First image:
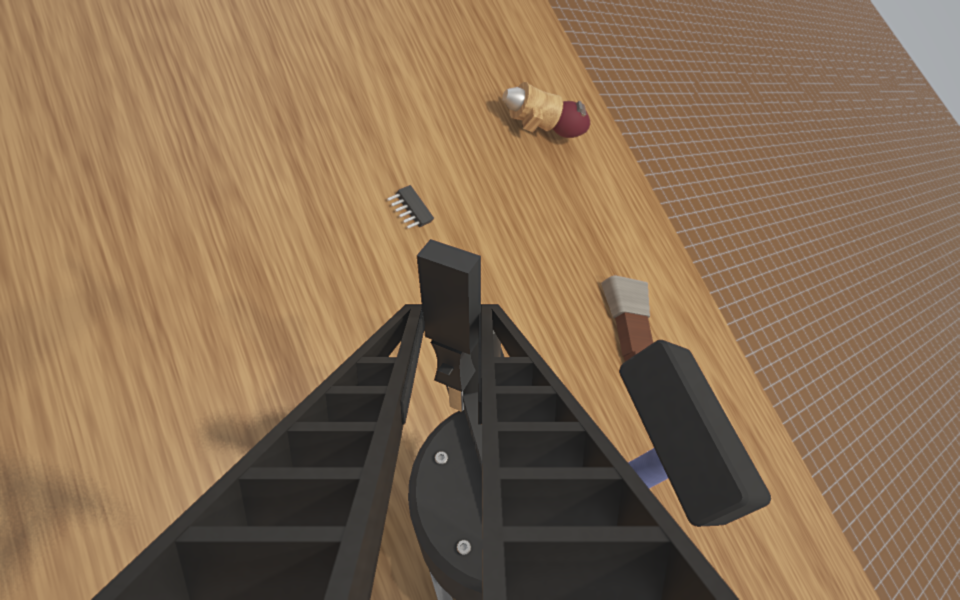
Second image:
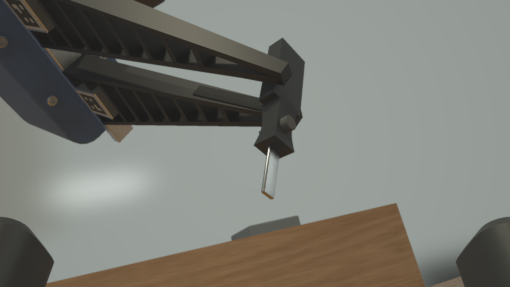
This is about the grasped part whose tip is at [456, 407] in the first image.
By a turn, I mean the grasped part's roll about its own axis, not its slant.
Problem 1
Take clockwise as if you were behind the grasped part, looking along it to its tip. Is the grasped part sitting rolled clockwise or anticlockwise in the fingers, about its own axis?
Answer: clockwise
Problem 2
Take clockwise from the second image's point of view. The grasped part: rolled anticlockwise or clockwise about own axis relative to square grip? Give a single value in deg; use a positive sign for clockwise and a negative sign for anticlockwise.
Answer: -26
